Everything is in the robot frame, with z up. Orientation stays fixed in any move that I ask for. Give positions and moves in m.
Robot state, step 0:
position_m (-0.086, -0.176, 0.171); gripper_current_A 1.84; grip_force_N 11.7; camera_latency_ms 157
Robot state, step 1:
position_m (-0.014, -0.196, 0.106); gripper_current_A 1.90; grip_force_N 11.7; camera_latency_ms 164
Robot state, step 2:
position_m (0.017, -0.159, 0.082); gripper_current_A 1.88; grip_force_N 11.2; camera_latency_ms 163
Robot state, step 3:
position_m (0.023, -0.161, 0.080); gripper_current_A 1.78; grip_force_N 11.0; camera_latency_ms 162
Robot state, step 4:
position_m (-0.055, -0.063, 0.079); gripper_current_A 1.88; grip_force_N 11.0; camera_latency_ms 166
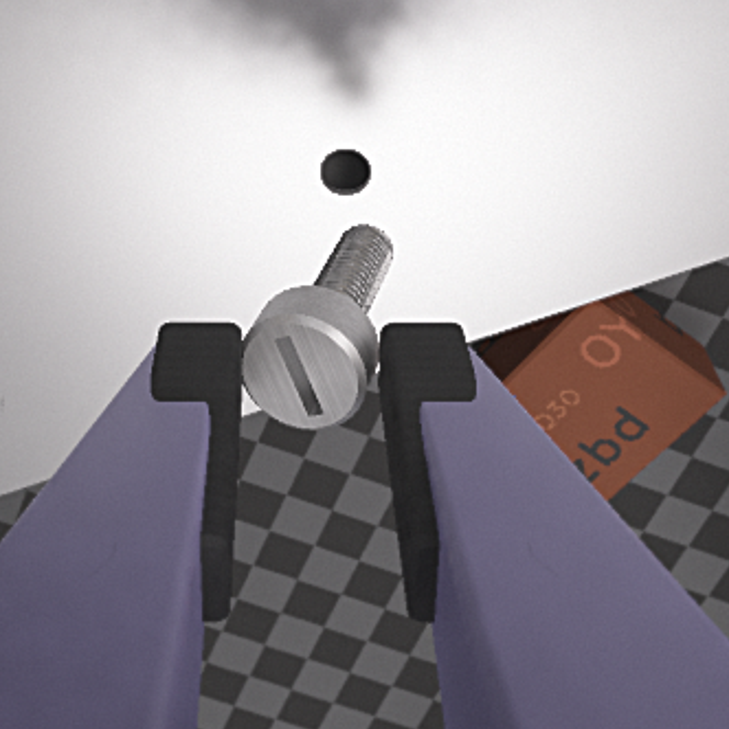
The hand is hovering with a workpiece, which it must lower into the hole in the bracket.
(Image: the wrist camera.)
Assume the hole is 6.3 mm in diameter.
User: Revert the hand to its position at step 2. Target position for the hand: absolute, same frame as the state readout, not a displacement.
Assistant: (0.017, -0.159, 0.082)
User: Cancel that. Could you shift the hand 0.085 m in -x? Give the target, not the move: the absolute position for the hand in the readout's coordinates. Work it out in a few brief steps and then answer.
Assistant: Now at (-0.055, -0.063, 0.079)
Move by (-0.085, 0.000, 0.000)
x: -0.055 - 0.085 = -0.140
y: -0.063 + 0.000 = -0.063
z: 0.079 + 0.000 = 0.079
Final answer: (-0.140, -0.063, 0.079)
